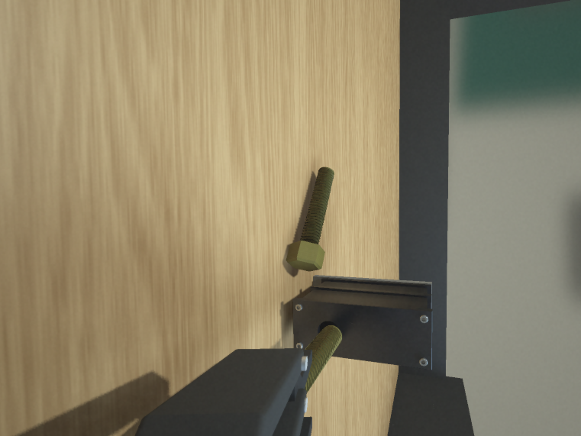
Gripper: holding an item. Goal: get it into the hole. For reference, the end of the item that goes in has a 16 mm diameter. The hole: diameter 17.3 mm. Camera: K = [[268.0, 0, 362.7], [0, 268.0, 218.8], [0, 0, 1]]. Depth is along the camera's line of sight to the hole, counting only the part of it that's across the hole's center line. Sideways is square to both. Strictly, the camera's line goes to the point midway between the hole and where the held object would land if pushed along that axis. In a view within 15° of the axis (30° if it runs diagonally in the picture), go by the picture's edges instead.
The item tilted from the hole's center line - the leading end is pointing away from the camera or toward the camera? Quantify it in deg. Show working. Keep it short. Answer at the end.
Leading end at (331, 335)
30 mm back along its center line: (314, 358)
If it were straight, that would be at (314, 359)
The difference has a component of 0.9 px toward the camera
At about 1.48 px/mm, that's 0.9 / 1.48 = 0.6 mm
Its back end leans asin(0.6 / 30) = 1° that way, so its leading end points away from the camera
=> away, 1°
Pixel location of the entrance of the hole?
(328, 332)
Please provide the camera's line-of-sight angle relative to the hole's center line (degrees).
33°
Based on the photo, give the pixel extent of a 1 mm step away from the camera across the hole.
1.3
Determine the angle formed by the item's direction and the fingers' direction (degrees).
16°
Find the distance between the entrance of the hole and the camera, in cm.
21.2 cm
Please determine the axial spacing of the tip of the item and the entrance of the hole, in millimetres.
3.0 mm
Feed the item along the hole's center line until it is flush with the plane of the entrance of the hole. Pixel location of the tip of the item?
(333, 333)
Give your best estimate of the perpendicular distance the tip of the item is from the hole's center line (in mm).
3.5 mm
